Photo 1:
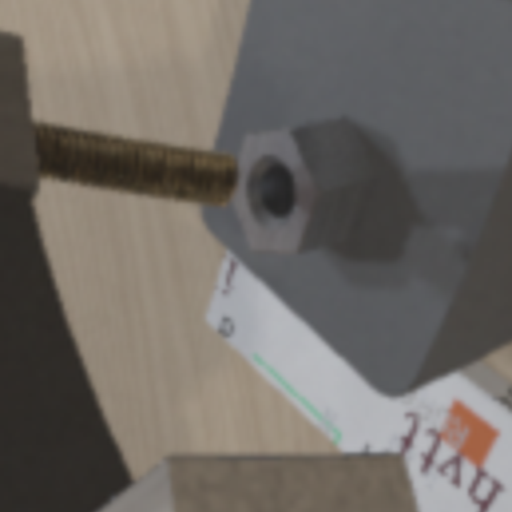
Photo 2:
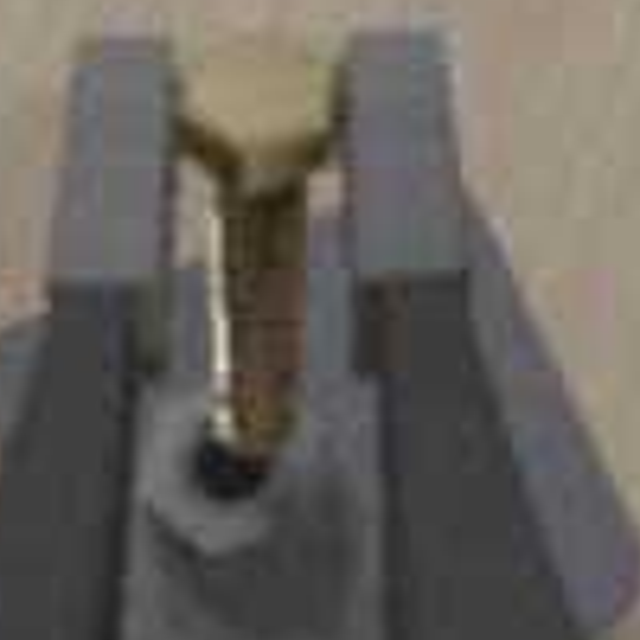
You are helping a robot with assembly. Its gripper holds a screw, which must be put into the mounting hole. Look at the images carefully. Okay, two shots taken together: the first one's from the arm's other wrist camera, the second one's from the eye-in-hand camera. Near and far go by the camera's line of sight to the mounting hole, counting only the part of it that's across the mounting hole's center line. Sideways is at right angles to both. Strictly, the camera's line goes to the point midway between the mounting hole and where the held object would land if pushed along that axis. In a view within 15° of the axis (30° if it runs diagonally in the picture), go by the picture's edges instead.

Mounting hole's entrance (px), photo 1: (270, 192)
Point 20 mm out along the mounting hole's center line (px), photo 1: (162, 214)
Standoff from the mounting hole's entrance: 0.0097 m
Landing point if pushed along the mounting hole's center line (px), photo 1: (276, 170)
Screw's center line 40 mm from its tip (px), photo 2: (260, 160)
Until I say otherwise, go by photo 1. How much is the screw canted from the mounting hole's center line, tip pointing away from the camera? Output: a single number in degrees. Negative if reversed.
-6
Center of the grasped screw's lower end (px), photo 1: (225, 180)
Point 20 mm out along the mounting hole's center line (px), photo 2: (213, 410)
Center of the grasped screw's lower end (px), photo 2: (258, 423)
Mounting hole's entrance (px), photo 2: (231, 462)
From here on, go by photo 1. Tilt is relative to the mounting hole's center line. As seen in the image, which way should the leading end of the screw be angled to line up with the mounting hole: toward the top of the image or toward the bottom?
top
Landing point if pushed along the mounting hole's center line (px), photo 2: (264, 448)
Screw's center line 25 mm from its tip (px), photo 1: (68, 155)
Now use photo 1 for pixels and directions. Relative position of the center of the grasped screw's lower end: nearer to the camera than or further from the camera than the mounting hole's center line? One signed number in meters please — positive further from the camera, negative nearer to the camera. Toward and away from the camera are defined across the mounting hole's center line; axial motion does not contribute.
-0.0021
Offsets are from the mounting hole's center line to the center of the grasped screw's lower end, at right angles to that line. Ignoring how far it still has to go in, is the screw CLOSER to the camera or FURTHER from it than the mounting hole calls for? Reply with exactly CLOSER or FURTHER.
CLOSER
